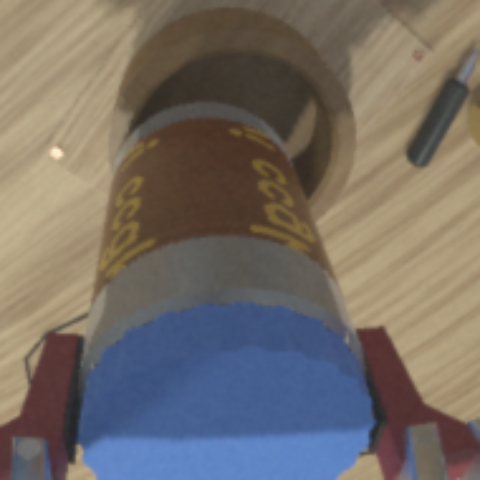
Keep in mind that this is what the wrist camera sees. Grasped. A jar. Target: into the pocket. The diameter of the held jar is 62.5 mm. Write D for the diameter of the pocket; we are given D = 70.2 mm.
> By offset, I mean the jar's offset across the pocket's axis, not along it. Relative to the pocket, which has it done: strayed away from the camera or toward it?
away
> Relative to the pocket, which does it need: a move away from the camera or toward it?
toward
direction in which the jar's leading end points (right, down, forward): [0.00, -0.38, 0.93]
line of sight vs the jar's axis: 29.3°
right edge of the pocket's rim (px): x=333, y=136
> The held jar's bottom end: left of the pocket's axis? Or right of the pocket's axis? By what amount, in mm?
left, 12.5 mm
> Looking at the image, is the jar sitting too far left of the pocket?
Yes
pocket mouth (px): x=234, y=152
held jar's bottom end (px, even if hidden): x=202, y=184
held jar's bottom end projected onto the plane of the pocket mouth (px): x=202, y=181
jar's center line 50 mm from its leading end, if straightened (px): x=211, y=271
